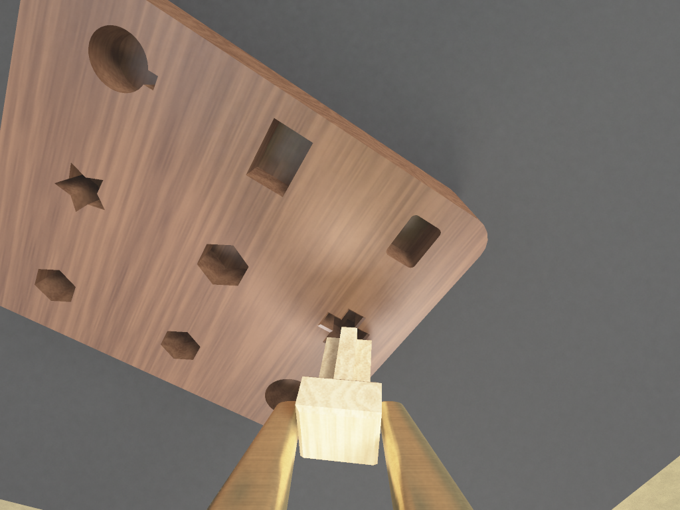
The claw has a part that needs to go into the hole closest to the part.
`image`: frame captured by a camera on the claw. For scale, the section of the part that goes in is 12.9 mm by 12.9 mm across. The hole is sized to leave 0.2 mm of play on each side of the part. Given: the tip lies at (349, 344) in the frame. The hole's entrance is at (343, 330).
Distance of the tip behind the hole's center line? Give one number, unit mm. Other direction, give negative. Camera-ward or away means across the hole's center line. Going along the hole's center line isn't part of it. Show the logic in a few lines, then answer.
Tip at (349, 344), hole at (343, 330)
Gap along the axis ≈ 2.2 mm
Pushed straight in, it lands at (349, 339)
Its miss has a component of 8.8 px away from the viewer
Scale that way ≈ 2.72 px/mm
Offset = 8.8 / 2.72 = 3.2 mm
=> +3.2
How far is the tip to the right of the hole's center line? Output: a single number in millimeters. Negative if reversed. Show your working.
Tip at (349, 344), hole at (343, 330)
Gap along the axis ≈ 2.2 mm
Pushed straight in, it lands at (349, 339)
Its miss has a component of 6.2 px to the right
Scale that way ≈ 3.39 px/mm
Offset = 6.2 / 3.39 = 1.8 mm
=> +1.8
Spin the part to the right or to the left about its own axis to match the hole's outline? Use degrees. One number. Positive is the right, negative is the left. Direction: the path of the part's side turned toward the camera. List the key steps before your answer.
Across its tip, its midline runs from (327, 342) to (371, 346)
Matched to the hole, that would run from (330, 334) to (367, 354)
So it's rolled about 32° to the left
=> +32
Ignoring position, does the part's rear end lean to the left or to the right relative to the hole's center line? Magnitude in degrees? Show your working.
Tip at (349, 344)
20 mm back along its center line: (342, 403)
If it were straight, that would be at (346, 399)
The difference has a component of 4.2 px to the left
At about 4.16 px/mm, that's 4.2 / 4.16 = 1.0 mm
Its rear end leans asin(1.0 / 20) = 3° that way, so its tip points to the right
=> 3° left
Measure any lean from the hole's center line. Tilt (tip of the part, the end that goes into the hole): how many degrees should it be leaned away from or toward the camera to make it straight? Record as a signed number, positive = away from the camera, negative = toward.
4°
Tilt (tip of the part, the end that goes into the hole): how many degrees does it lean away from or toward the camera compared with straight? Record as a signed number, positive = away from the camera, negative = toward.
-4°
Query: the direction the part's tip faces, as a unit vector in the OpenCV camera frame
[0.11, -0.49, 0.87]
